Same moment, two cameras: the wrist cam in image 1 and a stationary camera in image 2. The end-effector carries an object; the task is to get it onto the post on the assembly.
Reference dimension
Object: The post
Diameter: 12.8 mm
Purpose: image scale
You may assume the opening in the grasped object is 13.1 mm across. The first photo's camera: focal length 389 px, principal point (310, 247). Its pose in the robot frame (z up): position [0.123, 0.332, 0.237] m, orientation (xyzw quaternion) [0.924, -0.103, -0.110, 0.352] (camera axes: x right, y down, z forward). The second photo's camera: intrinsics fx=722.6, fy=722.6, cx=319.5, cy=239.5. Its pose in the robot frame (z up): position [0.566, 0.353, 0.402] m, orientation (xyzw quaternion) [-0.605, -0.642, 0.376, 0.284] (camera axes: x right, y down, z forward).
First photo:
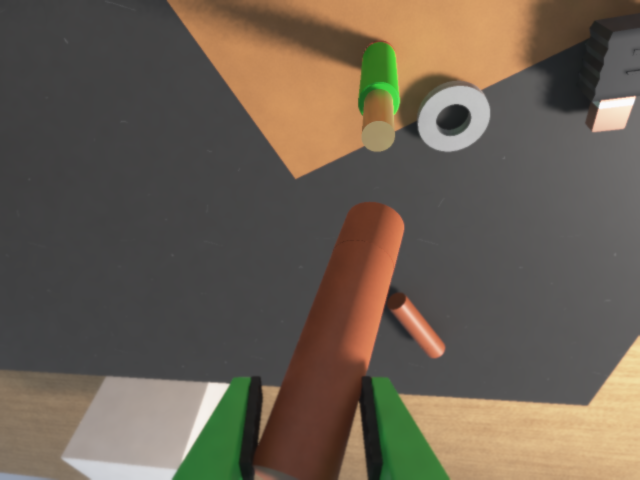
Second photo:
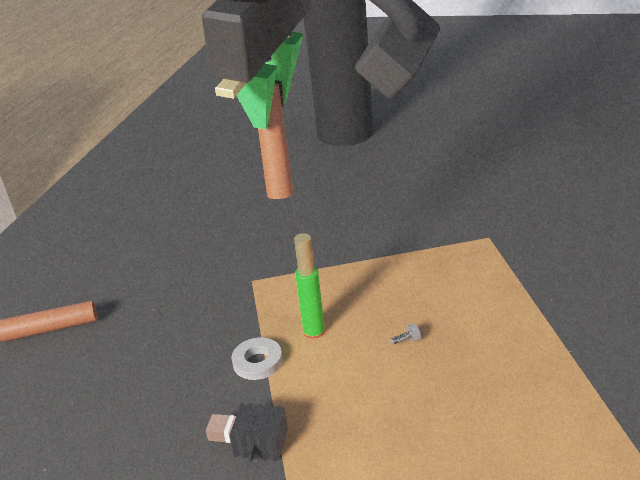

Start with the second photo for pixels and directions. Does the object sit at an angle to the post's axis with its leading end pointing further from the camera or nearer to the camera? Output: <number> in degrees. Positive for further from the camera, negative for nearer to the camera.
-13

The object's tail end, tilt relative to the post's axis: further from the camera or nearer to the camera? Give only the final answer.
further

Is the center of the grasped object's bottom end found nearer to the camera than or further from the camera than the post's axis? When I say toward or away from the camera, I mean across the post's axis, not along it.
further

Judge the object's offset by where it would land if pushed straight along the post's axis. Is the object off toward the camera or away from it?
away
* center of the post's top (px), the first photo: (378, 136)
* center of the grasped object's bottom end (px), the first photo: (374, 223)
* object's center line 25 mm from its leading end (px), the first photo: (356, 279)
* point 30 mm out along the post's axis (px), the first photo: (377, 178)
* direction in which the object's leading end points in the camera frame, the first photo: [0.32, -0.71, 0.62]
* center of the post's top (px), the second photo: (302, 237)
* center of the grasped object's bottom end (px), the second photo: (280, 195)
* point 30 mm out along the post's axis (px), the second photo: (298, 204)
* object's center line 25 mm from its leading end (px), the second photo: (276, 162)
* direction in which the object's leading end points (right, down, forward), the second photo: [0.11, 0.93, 0.36]
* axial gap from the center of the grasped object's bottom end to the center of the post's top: 37.0 mm
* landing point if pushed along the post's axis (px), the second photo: (286, 236)
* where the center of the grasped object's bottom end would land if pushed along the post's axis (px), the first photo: (375, 167)
